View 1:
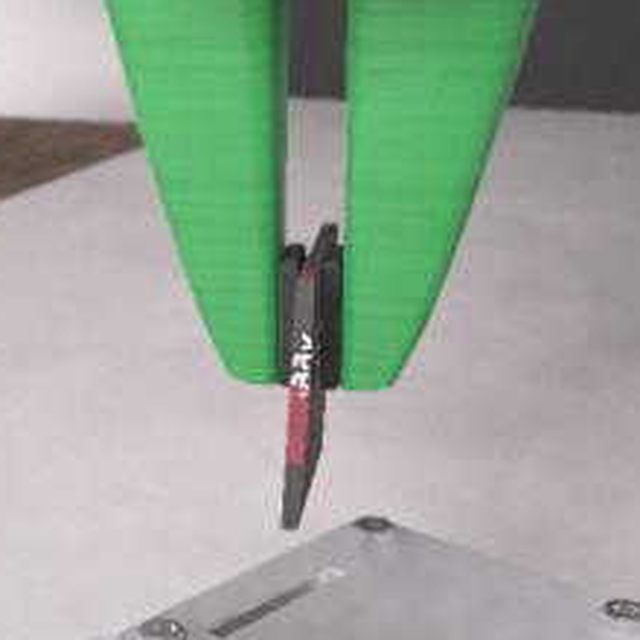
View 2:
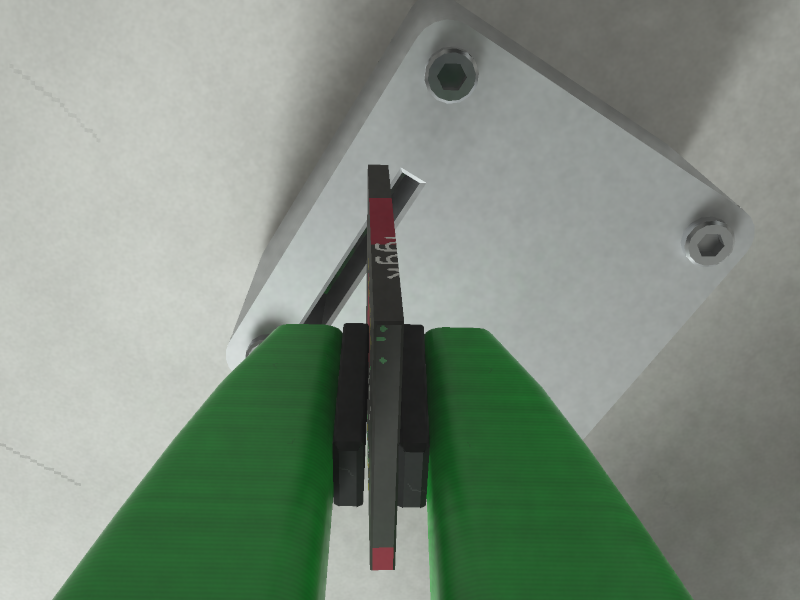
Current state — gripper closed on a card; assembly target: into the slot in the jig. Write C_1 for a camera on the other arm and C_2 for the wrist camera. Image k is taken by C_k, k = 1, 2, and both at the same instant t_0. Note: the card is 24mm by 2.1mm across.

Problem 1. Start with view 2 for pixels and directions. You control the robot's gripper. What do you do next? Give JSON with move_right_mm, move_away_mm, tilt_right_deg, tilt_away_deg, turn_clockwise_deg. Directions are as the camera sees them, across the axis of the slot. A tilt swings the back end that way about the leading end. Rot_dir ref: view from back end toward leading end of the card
{"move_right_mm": -2.1, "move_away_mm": 4.7, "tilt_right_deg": -3, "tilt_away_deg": -4, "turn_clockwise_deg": 31}
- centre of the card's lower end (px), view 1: [302, 488]
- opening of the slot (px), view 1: [276, 599]
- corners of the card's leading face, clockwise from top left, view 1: [306, 449], [322, 451], [297, 532], [280, 530]
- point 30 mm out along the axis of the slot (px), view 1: [282, 379]
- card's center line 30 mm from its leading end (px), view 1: [318, 265]
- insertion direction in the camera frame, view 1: [0.01, 0.94, 0.35]
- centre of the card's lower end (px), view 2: [376, 268]
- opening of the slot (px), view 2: [359, 257]
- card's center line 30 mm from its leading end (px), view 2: [384, 441]
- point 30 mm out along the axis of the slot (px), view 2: [347, 378]
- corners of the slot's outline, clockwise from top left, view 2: [402, 173], [420, 184], [319, 334], [302, 325]
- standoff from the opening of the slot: 1.4 cm
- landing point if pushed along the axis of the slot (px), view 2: [378, 224]
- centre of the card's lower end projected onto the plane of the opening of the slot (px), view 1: [299, 586]
